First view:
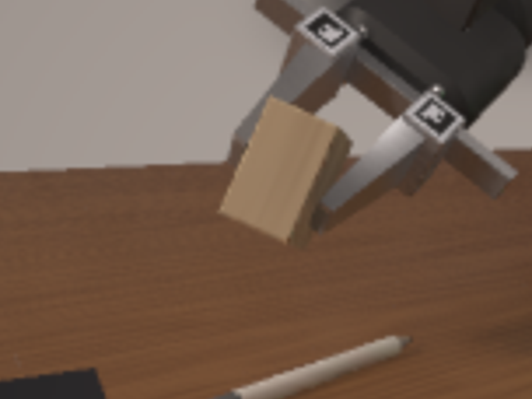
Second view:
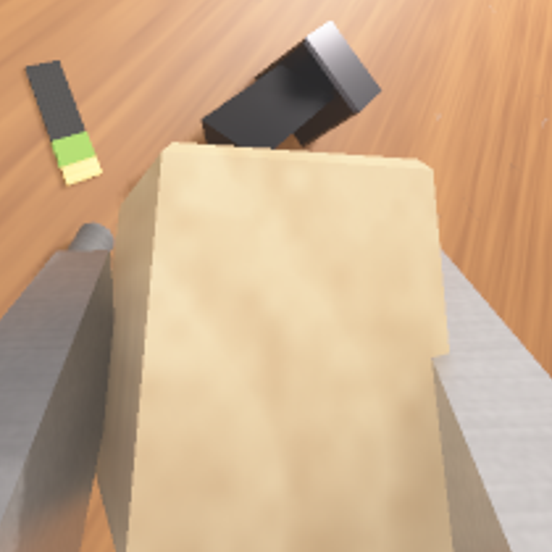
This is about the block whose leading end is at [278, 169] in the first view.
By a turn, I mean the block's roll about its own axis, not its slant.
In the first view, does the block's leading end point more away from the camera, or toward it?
toward

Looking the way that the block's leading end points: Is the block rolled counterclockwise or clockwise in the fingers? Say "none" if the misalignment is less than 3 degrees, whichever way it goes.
clockwise

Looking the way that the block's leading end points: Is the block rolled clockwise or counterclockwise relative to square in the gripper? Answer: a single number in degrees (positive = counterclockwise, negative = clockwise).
-14.2

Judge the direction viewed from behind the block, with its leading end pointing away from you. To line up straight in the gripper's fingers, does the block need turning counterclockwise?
yes

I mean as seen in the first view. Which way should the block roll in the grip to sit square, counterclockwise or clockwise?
clockwise
